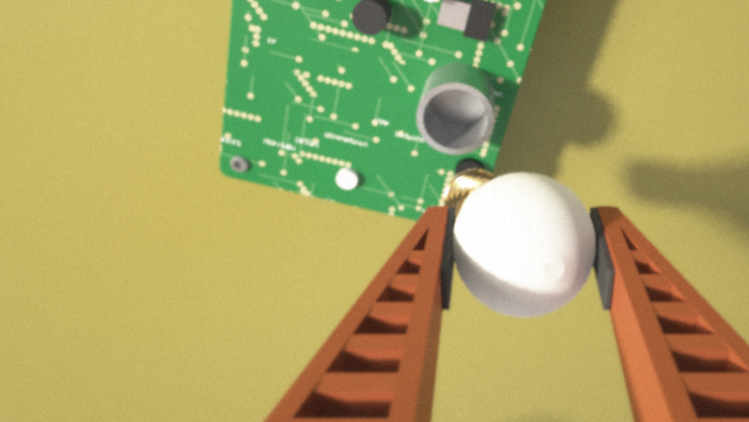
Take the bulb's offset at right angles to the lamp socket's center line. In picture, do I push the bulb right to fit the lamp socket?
No
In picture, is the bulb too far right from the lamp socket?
Yes
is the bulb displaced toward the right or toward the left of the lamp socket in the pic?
toward the right
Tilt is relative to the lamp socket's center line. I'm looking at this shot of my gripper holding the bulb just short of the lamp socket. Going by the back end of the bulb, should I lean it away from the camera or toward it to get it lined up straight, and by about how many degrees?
Away from the camera, 17°
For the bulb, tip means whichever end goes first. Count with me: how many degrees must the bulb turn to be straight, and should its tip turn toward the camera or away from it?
17 degrees, toward the camera.
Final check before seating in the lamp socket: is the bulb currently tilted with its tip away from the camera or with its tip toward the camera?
It is tilted with its tip 17° away from the camera.
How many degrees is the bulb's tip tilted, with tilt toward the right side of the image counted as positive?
-18°
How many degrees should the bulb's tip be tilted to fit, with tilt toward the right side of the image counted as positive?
18°
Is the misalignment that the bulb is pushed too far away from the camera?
Yes
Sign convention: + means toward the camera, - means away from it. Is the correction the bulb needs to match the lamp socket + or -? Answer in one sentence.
The correction is +.
